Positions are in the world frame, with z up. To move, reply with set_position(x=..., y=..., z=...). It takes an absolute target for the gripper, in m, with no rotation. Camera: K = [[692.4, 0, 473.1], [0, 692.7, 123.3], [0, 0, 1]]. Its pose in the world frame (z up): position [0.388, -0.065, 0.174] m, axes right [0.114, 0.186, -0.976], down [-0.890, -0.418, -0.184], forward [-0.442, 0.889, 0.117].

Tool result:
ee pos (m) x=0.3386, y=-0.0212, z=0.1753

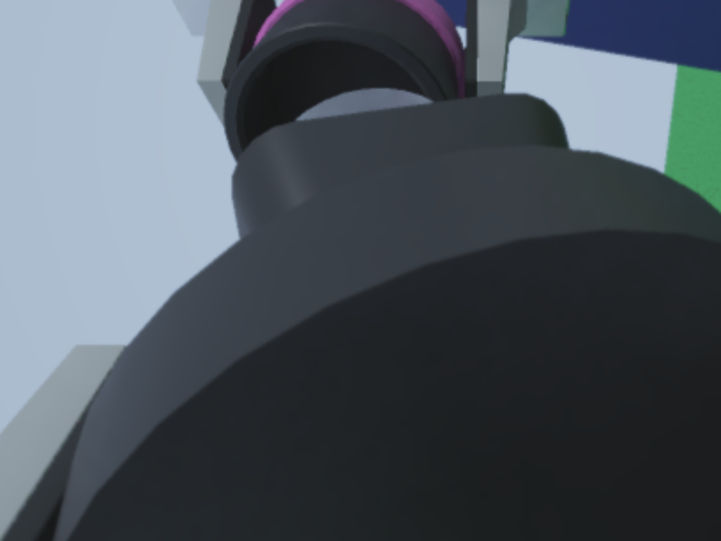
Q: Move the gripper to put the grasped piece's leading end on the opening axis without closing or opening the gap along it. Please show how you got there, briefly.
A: Now at x=0.3386, y=-0.0212, z=0.1753
Move by x=-0.0008, y=-0.0011, z=0.0064
x: 0.3386 - 0.0008 = 0.3378
y: -0.0212 - 0.0011 = -0.0223
z: 0.1753 + 0.0064 = 0.1817
Answer: set_position(x=0.3378, y=-0.0223, z=0.1817)
